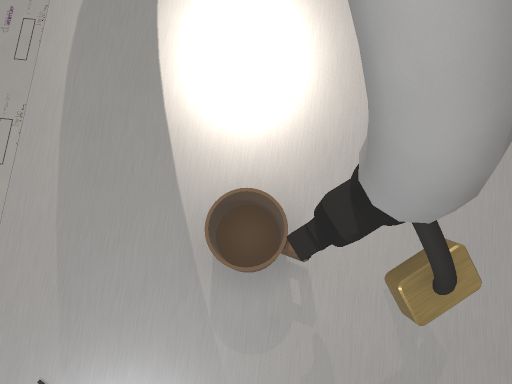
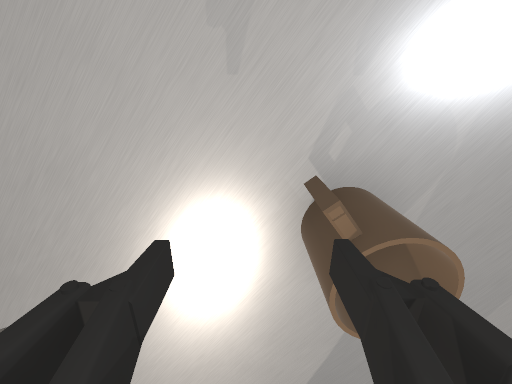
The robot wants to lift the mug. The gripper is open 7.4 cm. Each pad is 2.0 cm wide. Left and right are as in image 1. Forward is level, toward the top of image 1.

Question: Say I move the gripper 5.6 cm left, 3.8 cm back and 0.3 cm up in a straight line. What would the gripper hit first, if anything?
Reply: Nothing
